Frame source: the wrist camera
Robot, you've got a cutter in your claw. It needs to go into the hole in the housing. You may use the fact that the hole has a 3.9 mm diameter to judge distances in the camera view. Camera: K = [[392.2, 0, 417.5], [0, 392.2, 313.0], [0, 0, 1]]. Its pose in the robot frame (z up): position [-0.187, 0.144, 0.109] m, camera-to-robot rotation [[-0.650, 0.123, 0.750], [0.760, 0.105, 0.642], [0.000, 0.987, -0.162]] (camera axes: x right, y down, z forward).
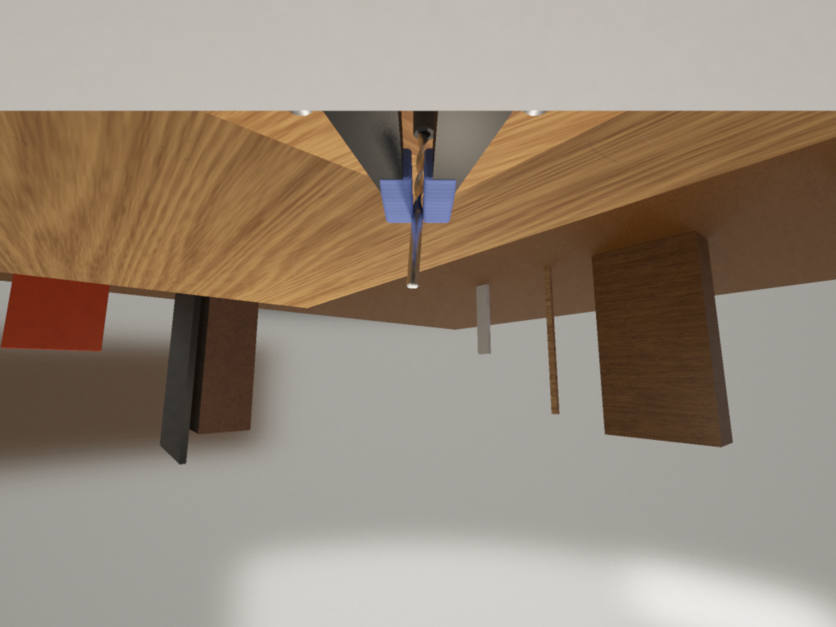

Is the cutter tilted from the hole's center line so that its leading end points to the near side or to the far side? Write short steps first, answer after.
If it were straight, the cutter would be seen about 56° from end-on
It's seen about 50° from end-on
Its rear end leans 56 - 50 = 6° to the near side, so its leading end points to the far side
Final answer: far side
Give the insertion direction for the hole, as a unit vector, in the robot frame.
[0.00, 0.00, -1.00]
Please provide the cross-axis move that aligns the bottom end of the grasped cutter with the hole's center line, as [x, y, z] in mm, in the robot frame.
[-0.5, 0.3, 0.0]
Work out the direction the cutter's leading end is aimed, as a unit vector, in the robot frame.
[0.04, 0.12, -0.99]
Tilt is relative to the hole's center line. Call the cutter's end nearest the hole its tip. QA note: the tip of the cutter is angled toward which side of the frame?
Right
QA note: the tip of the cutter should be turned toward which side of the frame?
Left
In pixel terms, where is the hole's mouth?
x=424, y=134
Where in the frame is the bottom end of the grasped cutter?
x=423, y=135
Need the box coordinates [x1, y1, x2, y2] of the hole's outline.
[418, 130, 430, 138]
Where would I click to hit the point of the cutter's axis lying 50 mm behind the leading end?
x=412, y=281
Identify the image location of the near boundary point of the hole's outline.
x=424, y=130
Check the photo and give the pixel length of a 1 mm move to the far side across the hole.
1.9
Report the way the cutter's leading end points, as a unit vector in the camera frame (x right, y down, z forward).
[0.06, -0.96, 0.26]
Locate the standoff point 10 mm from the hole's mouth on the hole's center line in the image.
x=424, y=163
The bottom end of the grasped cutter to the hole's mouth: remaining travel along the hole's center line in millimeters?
0.3 mm
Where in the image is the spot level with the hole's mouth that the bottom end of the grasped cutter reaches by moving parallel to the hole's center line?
x=423, y=134
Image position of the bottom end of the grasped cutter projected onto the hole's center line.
x=424, y=135
